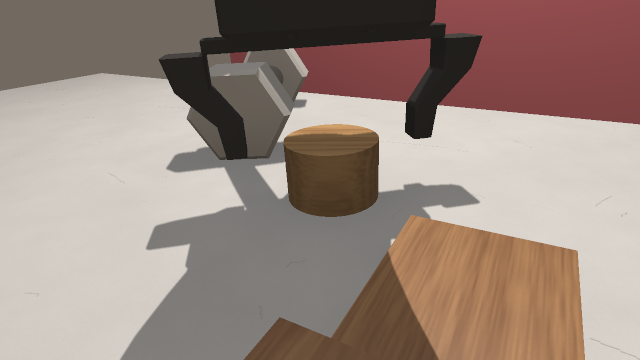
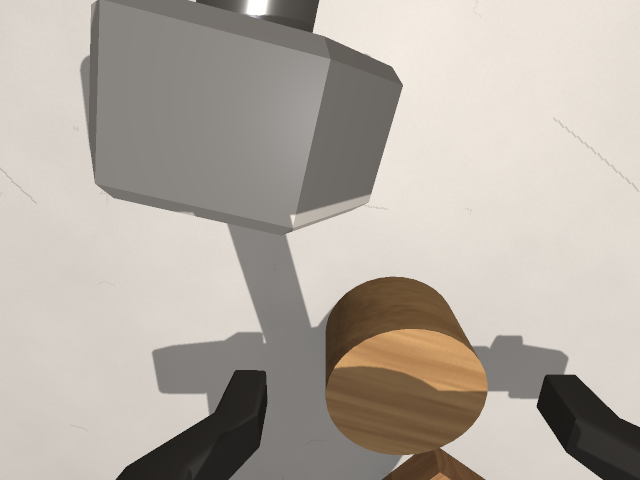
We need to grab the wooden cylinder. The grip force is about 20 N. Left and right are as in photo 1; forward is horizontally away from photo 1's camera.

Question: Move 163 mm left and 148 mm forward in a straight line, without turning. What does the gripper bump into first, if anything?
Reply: The dumbbell
